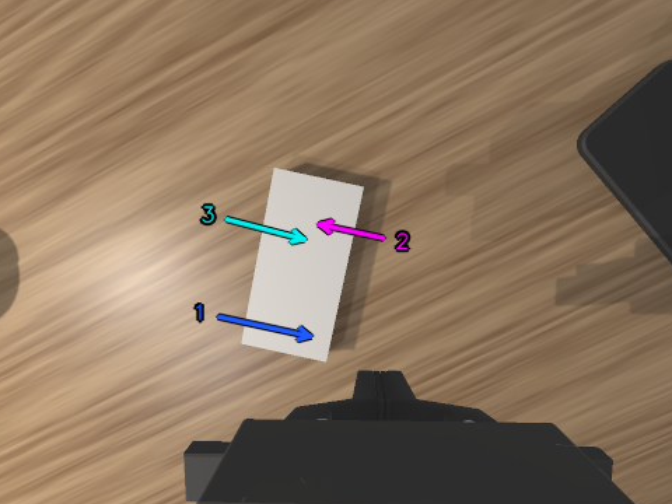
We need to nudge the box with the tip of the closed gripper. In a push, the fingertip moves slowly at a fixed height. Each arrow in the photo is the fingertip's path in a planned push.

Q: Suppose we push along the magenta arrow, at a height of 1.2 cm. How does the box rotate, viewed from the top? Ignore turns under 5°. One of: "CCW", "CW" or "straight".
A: CCW

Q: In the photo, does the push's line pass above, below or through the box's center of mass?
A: Above it

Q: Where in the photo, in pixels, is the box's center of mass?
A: [303, 265]

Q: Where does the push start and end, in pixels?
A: From [383, 237] to [319, 224]
